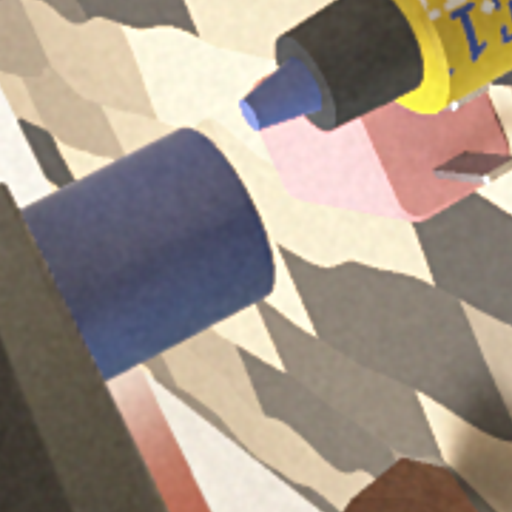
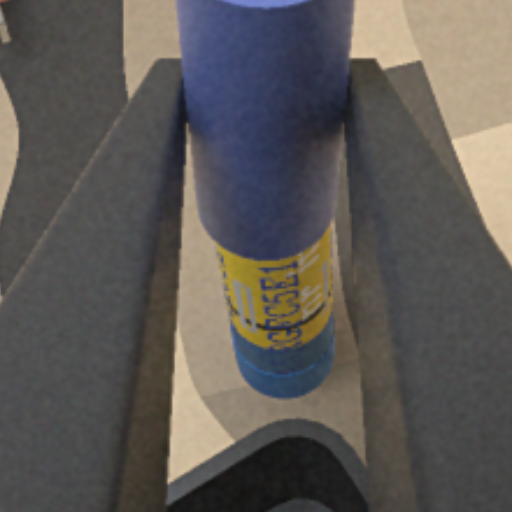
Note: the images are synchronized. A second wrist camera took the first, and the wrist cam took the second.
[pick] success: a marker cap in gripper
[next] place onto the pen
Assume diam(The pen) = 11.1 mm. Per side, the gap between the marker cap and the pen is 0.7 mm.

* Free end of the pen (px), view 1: (248, 115)
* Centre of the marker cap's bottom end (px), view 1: (226, 211)
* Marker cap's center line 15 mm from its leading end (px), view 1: (68, 292)
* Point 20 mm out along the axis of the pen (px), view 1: (60, 222)
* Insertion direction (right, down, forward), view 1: [0.86, -0.49, 0.10]
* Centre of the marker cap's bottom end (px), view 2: (266, 198)
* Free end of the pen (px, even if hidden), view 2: (263, 144)
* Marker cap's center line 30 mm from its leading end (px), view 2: (265, 43)
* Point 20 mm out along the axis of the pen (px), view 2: (253, 52)
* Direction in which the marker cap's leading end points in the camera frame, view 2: [0.01, 0.54, 0.84]
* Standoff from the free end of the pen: 9.4 mm
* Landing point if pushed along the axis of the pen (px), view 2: (270, 236)
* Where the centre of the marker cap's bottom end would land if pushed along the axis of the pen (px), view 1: (320, 157)
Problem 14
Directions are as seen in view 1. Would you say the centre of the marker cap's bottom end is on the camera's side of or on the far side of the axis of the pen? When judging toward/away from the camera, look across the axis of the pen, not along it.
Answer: Camera's side
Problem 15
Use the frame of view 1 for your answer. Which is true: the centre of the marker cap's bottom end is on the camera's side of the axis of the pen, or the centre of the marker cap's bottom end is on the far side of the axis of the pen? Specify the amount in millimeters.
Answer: Camera's side, 11.3 mm
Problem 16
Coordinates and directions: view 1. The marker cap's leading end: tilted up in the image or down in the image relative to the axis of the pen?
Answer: Down
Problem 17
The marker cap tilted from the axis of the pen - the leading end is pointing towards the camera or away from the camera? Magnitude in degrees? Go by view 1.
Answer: Away, 2 deg
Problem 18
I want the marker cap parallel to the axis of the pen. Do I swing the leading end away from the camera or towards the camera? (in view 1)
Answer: Towards
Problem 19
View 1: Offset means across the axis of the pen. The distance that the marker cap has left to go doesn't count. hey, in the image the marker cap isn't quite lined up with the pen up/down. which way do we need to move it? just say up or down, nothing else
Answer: up
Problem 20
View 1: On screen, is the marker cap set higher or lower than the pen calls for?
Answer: lower
